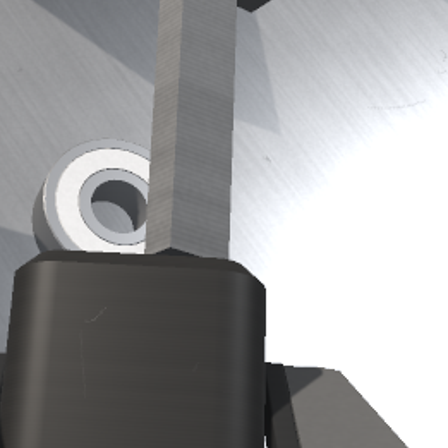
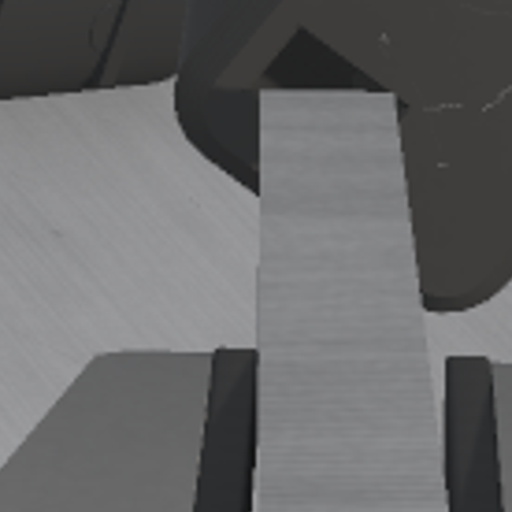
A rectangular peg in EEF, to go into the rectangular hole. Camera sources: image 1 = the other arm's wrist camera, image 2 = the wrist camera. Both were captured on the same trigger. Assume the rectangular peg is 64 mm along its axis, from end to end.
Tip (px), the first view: [186, 261]
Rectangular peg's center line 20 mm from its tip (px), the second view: [333, 255]
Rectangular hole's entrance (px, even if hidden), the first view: [184, 304]
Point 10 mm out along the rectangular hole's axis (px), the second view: [326, 160]
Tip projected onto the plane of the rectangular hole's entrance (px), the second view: [326, 98]
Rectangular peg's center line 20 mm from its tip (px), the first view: [193, 99]
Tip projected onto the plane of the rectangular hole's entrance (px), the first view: [184, 304]
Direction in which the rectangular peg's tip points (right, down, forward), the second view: [0.02, -0.21, 0.98]
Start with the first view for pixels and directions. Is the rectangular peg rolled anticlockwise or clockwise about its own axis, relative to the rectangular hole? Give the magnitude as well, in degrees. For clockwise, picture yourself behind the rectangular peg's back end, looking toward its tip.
Anticlockwise, 37°
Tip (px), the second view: [326, 129]
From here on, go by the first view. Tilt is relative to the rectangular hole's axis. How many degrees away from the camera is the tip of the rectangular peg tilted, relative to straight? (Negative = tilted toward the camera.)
2°
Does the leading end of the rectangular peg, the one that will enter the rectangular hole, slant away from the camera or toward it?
away
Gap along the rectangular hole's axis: 5.0 mm
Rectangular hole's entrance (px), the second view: [326, 99]
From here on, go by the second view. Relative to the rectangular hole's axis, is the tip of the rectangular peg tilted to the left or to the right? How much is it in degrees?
Left, 1°
